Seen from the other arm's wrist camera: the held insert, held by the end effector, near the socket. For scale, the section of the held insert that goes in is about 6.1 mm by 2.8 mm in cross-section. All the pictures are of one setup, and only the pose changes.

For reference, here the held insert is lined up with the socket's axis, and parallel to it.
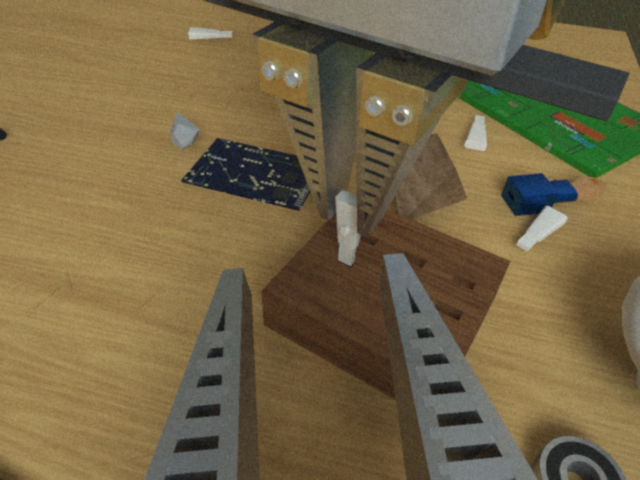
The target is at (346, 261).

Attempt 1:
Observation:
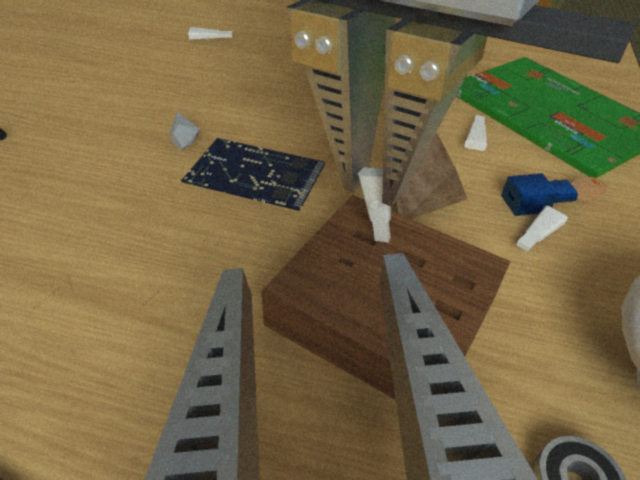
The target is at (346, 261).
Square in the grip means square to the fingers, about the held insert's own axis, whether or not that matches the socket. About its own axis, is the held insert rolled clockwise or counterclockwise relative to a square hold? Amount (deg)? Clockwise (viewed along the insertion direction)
8° counterclockwise
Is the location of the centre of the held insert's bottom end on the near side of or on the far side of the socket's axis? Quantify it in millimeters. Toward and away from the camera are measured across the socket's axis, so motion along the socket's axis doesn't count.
13.9 mm to the far side
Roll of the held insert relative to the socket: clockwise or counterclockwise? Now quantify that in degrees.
8° counterclockwise
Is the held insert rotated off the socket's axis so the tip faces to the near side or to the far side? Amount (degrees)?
6° to the near side
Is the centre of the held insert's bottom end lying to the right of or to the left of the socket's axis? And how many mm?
14.2 mm right
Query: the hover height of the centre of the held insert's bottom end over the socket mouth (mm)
2.1

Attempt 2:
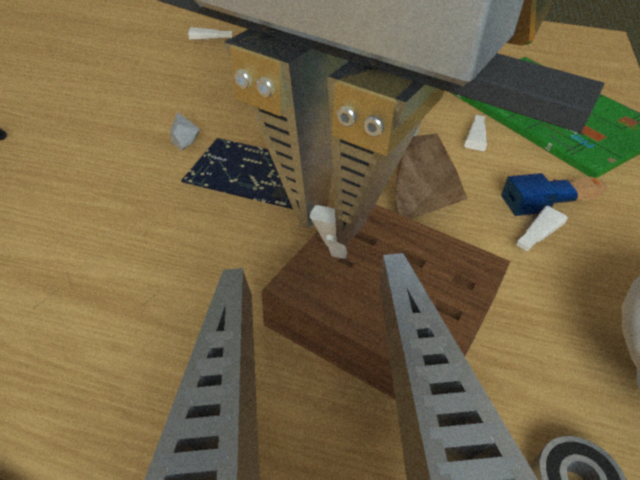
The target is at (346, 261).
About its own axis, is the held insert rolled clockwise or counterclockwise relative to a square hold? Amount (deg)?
14° counterclockwise
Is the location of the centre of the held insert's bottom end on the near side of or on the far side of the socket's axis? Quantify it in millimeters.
2.8 mm to the far side
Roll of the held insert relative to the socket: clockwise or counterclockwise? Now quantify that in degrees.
14° counterclockwise
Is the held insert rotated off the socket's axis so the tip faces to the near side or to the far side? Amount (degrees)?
19° to the far side
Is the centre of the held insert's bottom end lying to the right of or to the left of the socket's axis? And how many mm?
3.1 mm left
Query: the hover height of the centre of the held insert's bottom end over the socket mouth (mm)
0.9

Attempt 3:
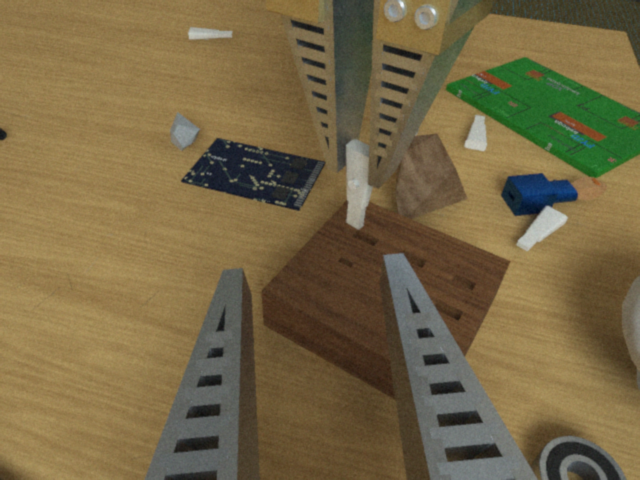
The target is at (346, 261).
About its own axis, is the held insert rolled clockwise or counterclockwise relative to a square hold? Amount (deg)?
11° clockwise
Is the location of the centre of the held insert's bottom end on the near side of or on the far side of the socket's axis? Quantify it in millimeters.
2.1 mm to the near side
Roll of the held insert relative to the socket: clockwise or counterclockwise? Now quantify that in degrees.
11° clockwise
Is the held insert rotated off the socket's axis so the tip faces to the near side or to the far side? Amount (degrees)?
3° to the near side
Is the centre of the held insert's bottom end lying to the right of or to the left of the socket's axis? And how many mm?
1.9 mm right
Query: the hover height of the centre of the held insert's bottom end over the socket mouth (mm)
23.4

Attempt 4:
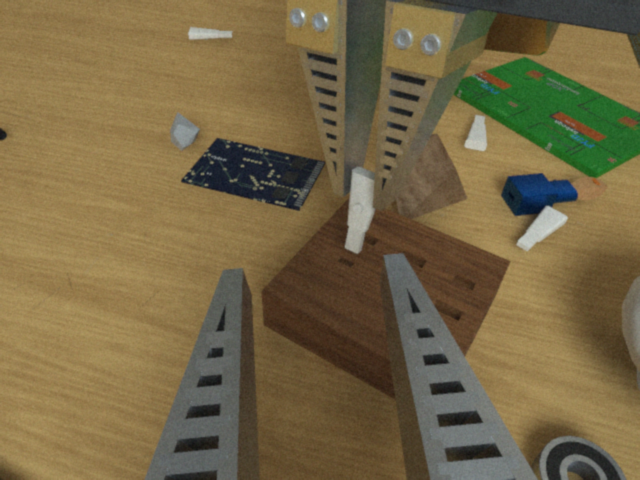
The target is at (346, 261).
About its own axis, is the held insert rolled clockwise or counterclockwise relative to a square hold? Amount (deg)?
1° clockwise
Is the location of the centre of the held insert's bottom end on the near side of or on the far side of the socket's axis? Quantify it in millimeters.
2.0 mm to the near side
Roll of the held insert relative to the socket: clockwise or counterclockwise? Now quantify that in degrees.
1° clockwise
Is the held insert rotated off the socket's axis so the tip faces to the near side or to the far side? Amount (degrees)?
13° to the near side
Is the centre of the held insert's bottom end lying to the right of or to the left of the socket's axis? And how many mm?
2.2 mm right
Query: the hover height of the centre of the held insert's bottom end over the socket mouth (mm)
9.6

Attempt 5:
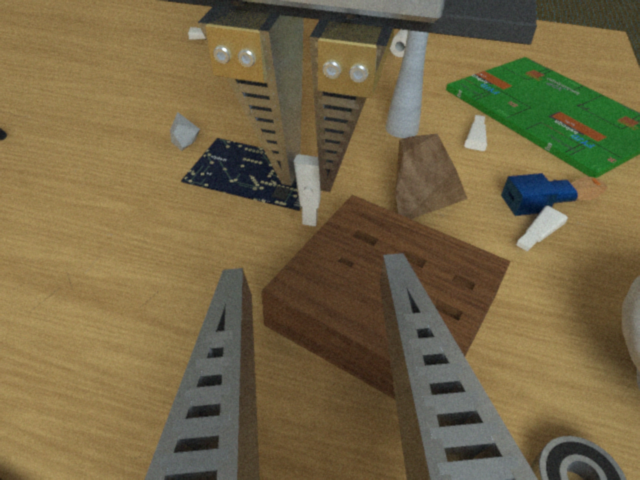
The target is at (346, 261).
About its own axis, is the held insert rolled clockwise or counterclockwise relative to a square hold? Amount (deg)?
3° counterclockwise
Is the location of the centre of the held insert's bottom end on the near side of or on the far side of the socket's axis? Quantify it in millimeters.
20.3 mm to the far side
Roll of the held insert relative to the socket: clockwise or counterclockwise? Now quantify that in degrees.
20° counterclockwise
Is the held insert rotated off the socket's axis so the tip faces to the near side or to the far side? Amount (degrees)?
1° to the near side
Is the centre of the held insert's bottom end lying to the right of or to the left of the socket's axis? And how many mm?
16.6 mm left
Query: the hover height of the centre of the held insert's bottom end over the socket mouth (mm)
1.6

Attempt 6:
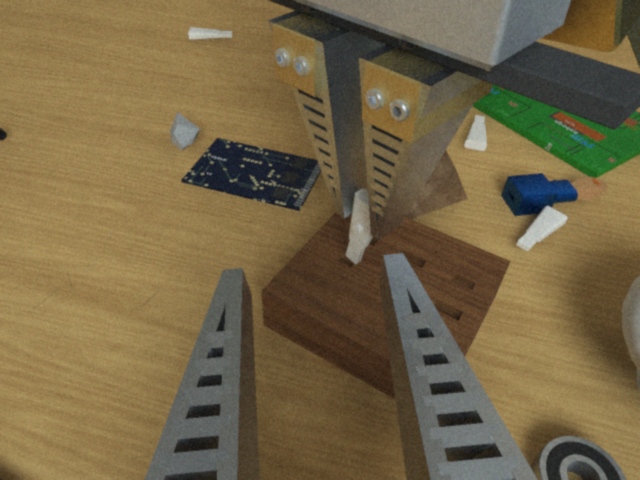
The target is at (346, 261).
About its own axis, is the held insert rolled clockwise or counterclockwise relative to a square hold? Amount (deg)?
0°
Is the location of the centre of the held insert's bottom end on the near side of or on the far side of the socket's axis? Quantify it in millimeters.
1.6 mm to the near side
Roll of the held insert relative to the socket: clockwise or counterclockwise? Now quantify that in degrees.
12° clockwise
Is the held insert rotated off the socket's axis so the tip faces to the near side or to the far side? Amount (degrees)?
3° to the far side
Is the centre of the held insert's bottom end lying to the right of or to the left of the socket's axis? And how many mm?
2.7 mm right
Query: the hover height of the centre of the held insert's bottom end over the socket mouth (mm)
4.0
